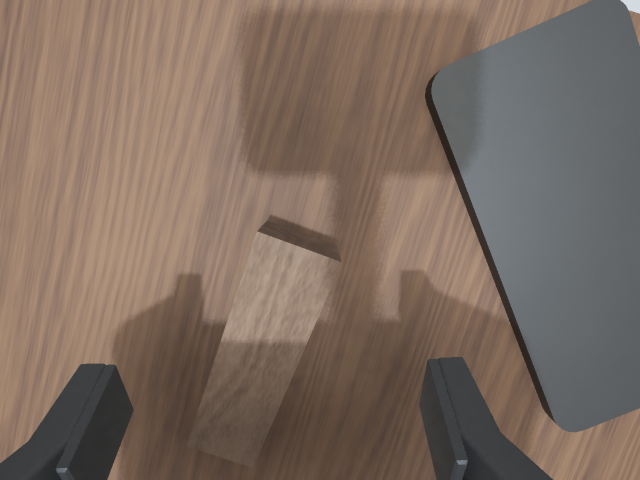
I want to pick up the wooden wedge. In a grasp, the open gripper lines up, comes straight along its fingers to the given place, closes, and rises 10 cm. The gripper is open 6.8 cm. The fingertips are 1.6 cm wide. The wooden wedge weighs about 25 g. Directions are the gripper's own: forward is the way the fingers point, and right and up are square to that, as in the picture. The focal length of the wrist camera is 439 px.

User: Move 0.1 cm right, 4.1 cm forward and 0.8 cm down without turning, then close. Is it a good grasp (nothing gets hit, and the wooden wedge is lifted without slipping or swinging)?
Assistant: No.

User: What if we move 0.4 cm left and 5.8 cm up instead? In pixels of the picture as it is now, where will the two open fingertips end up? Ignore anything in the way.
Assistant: (7, 150) and (444, 144)

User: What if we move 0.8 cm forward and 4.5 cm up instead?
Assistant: (80, 195) and (442, 190)

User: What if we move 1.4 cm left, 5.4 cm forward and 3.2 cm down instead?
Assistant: (160, 321) and (343, 318)
